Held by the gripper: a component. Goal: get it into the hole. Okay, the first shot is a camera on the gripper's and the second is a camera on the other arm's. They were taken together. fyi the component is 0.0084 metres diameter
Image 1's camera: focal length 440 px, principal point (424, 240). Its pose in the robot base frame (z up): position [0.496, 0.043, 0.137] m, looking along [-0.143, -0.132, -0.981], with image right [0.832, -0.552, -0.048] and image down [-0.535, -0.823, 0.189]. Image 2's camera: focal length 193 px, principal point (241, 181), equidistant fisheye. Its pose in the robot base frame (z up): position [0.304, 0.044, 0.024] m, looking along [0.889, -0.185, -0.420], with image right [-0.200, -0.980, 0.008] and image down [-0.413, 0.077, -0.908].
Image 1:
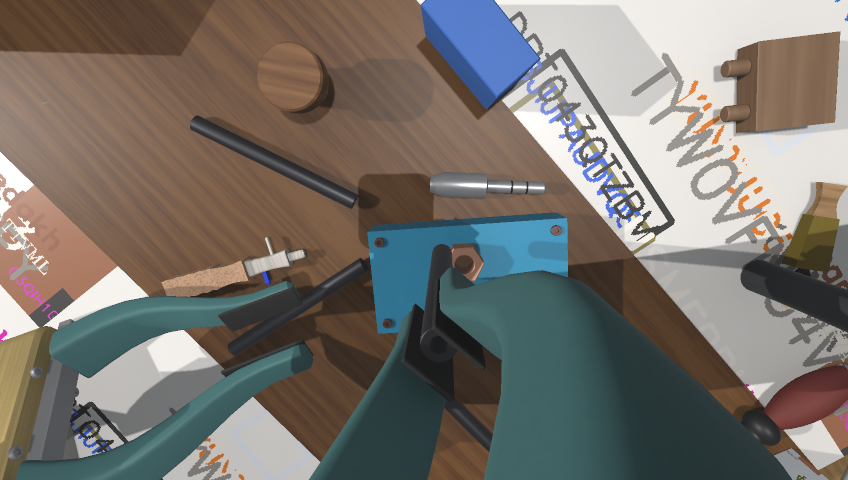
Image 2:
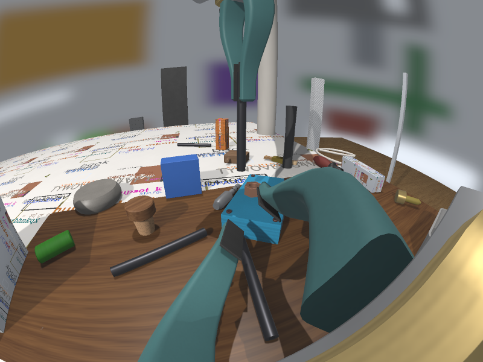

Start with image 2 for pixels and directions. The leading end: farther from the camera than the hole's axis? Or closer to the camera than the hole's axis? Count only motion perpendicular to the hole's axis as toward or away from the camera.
Closer
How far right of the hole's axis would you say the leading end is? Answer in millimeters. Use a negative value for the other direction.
-12
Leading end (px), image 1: (441, 253)
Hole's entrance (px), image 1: (464, 264)
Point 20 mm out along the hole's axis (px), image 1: (466, 276)
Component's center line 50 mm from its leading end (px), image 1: (440, 289)
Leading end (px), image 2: (241, 170)
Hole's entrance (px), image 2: (253, 184)
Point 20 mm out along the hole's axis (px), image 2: (254, 166)
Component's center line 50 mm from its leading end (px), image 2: (241, 117)
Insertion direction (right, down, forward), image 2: [-0.01, 0.91, 0.42]
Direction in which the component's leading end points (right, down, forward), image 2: [-0.01, 0.91, 0.42]
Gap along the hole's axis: 19 mm
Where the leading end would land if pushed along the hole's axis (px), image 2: (241, 187)
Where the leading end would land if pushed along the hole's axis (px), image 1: (442, 244)
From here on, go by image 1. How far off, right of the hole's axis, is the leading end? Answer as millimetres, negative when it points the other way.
-10
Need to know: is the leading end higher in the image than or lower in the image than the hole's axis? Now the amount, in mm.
Higher, 9 mm
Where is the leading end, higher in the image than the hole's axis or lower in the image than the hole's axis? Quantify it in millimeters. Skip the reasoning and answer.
Higher, 9 mm
